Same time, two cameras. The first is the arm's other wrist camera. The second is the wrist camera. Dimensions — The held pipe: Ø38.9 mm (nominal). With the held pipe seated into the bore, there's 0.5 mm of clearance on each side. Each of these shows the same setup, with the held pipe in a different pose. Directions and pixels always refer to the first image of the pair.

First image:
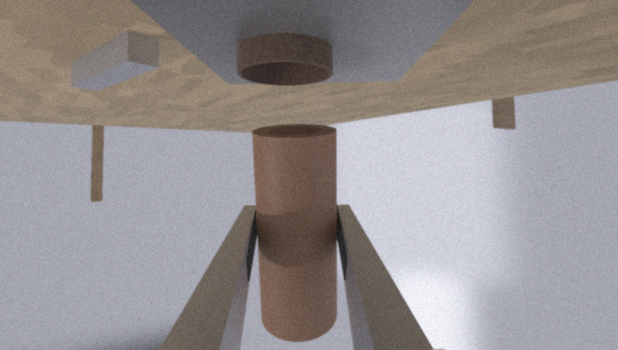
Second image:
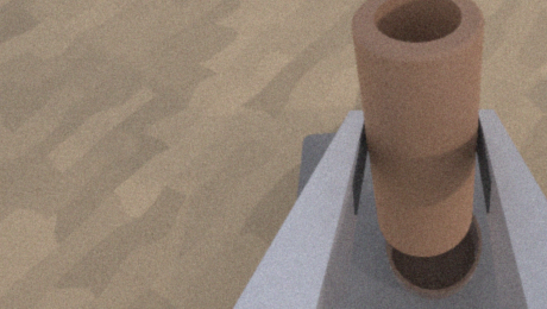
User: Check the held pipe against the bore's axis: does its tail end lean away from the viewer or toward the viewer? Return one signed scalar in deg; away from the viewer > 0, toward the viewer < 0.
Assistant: 14.8
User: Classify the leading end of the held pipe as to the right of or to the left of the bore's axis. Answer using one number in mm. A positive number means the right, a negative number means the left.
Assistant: 3.9
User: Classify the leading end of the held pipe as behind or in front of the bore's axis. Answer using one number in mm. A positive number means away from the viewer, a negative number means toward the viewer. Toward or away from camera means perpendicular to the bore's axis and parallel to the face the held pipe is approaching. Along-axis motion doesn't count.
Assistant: 4.6
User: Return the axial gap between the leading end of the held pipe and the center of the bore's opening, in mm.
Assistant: 24.5 mm

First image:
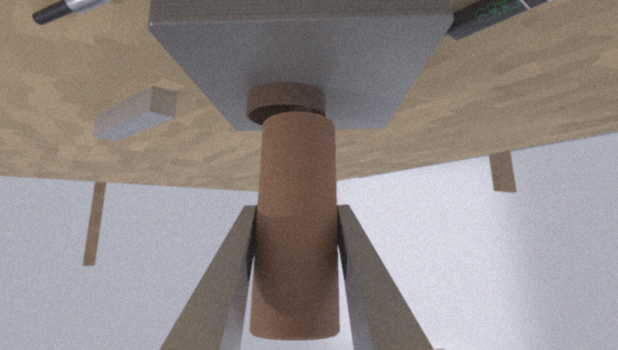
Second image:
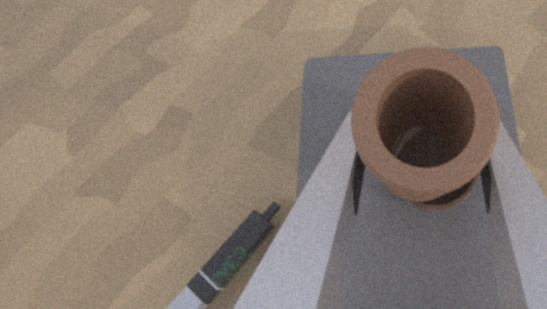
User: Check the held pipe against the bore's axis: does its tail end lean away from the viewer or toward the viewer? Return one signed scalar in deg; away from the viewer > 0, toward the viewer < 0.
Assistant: -7.6
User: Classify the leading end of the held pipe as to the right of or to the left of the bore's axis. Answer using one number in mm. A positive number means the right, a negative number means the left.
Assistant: 6.9
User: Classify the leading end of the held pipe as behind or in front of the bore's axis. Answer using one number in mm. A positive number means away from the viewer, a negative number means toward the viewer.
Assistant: 0.5
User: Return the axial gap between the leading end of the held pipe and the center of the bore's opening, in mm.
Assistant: 5.9 mm

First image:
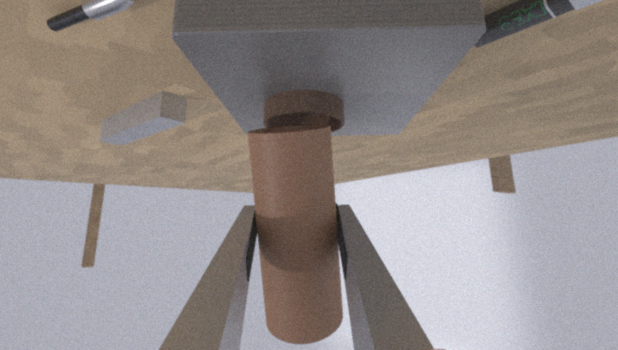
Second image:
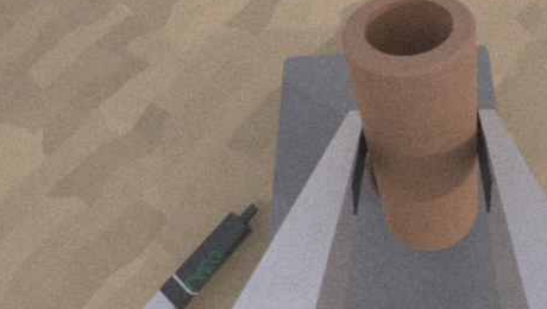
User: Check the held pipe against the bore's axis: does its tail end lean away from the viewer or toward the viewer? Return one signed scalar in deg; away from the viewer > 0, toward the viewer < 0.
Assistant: 21.7
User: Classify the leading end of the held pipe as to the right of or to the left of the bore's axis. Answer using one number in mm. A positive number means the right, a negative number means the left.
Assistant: -7.3
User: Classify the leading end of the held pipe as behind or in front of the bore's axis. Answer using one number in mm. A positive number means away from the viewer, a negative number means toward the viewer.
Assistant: -19.0
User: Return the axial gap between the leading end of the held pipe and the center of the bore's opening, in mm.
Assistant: 7.5 mm

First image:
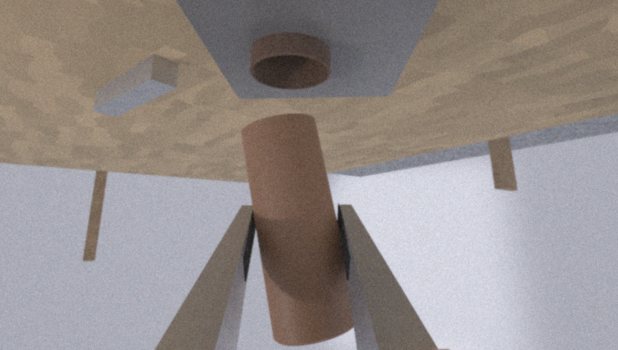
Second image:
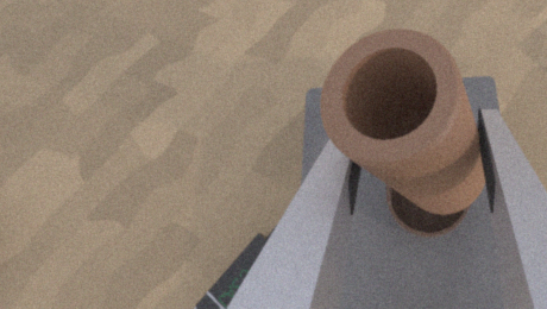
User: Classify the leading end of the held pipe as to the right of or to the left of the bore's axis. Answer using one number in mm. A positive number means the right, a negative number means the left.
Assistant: -5.8
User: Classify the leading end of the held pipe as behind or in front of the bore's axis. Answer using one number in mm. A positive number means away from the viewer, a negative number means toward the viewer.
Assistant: 4.3
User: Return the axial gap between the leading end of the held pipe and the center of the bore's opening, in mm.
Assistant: 28.5 mm

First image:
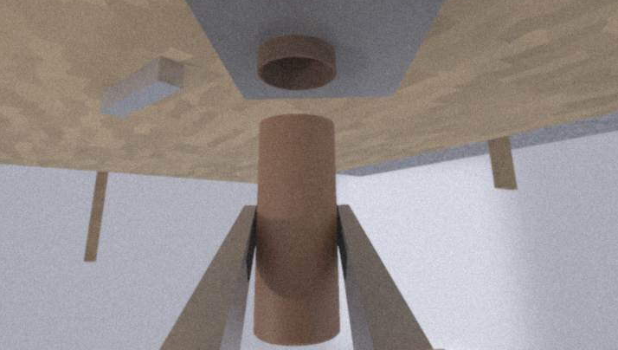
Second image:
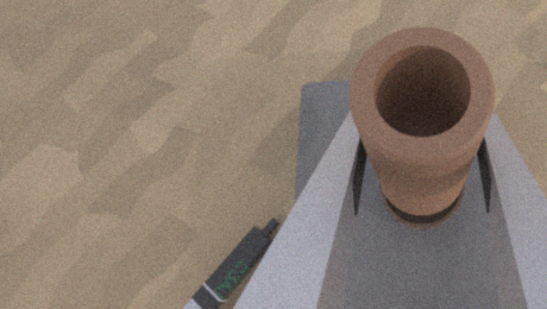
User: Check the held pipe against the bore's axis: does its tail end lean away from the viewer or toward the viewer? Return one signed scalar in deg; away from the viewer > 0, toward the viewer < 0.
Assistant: 0.0
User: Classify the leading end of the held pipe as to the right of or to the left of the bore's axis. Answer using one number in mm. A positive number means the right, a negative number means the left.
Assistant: 0.0
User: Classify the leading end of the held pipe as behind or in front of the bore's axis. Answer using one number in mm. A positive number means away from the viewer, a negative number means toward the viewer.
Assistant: 0.0
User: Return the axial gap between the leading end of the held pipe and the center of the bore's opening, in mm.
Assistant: 28.9 mm

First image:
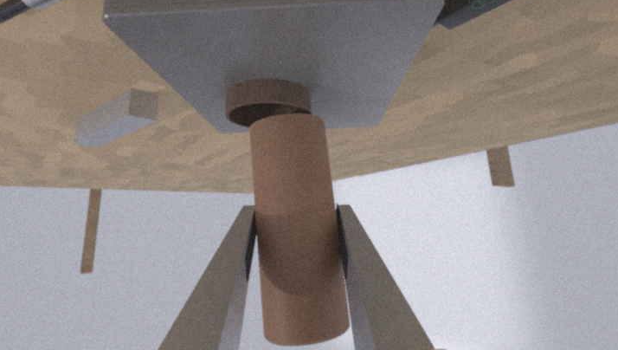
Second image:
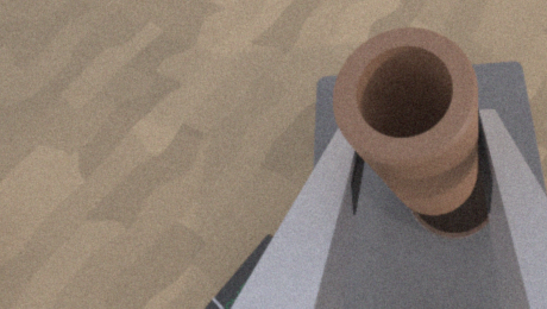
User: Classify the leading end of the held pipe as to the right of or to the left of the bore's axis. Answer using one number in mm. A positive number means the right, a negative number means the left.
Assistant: 9.2
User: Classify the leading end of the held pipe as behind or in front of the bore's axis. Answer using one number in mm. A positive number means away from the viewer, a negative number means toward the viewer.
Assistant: 6.1
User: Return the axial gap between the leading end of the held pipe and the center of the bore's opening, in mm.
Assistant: 3.0 mm
